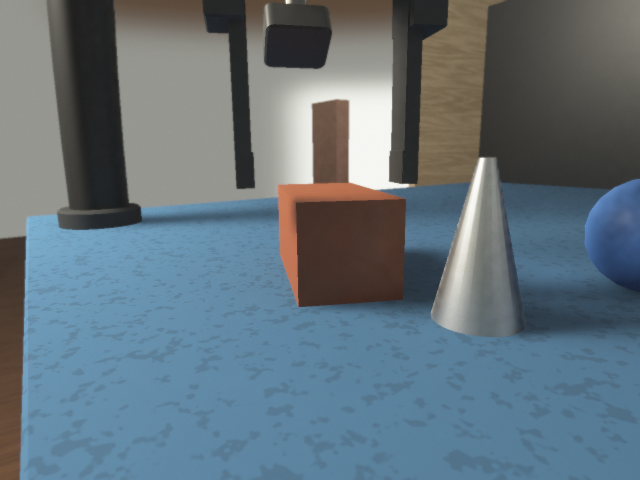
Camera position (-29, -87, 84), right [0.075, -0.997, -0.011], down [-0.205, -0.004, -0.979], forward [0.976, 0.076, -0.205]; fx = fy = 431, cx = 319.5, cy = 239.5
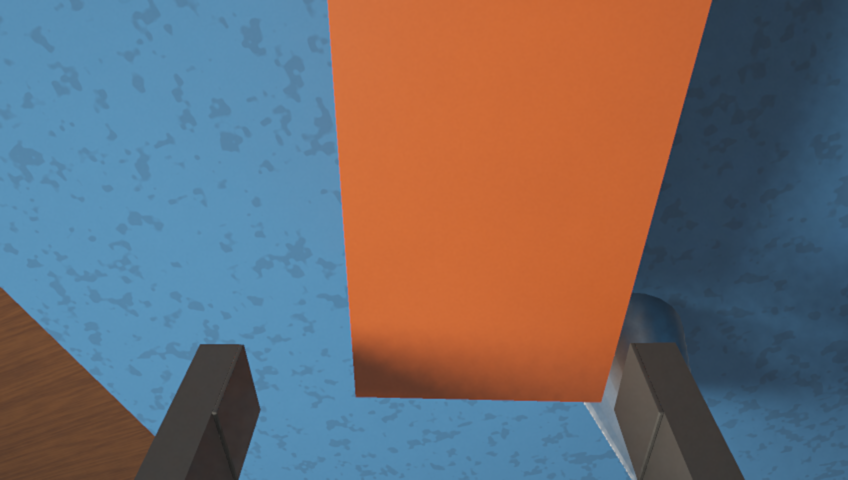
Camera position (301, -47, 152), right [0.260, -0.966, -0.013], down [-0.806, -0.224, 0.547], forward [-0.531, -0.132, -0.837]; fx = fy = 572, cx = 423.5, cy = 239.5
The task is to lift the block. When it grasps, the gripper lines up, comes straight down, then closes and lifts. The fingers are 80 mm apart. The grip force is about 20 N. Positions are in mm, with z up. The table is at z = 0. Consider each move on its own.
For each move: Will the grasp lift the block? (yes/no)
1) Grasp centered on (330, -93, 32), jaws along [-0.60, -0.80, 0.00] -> no
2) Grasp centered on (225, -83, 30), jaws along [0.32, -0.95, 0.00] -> yes
